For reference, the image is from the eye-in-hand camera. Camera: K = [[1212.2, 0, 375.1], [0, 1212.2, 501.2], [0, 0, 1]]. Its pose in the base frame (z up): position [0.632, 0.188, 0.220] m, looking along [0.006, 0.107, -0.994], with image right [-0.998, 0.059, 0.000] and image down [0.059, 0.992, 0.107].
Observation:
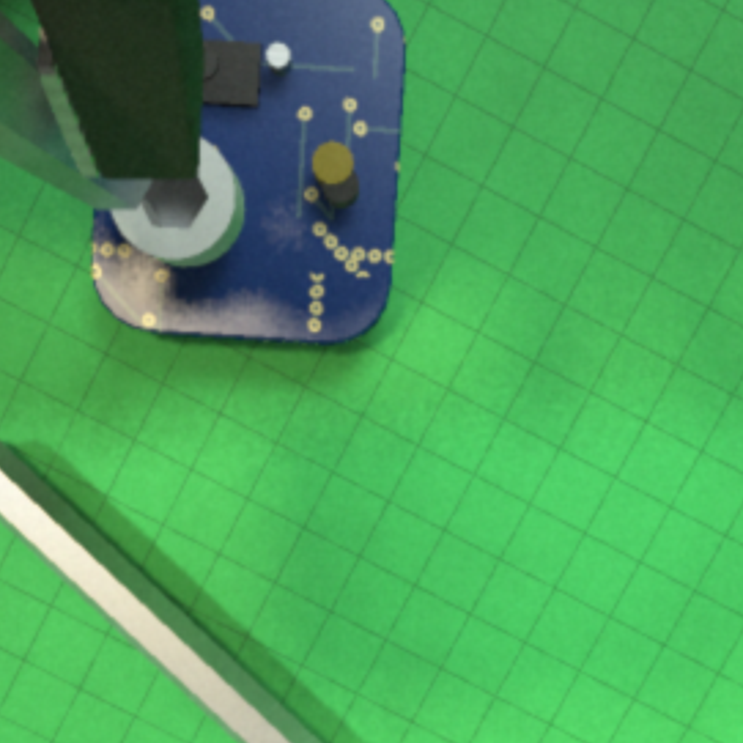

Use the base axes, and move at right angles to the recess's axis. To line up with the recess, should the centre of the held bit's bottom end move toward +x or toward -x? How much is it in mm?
-x, 3.8 mm
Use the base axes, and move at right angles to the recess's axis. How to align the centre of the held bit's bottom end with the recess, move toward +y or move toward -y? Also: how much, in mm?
-y, 0.1 mm
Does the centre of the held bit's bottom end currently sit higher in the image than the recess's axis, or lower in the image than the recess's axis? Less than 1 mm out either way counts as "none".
none
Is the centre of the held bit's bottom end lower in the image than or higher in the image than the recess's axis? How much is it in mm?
Lower, 0.3 mm
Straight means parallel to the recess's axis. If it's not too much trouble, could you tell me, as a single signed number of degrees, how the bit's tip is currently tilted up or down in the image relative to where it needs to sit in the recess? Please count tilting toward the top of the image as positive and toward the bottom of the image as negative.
+2°
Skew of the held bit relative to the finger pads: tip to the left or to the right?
Left
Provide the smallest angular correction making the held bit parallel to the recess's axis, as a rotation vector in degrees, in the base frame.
[2, 2, 0]
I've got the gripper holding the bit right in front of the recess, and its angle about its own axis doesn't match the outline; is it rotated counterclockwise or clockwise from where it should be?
It's rotated 4° counterclockwise from where it should be.
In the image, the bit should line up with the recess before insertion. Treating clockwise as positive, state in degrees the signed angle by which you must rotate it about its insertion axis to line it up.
+4°
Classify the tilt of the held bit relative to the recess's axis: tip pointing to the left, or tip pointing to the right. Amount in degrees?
Left, 2 degrees
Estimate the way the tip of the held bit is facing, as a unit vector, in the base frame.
[0.03, -0.03, -1.00]
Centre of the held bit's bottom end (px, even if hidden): (116, 176)
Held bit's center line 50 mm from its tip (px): (8, 96)
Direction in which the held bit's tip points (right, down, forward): [-0.03, -0.13, 0.99]
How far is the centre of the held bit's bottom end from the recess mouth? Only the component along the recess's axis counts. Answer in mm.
Can't tell exactly from nearly end-on: about 7 to 26 mm. A look from the side would settle it.
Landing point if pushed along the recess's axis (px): (144, 197)
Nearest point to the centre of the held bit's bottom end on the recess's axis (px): (147, 173)
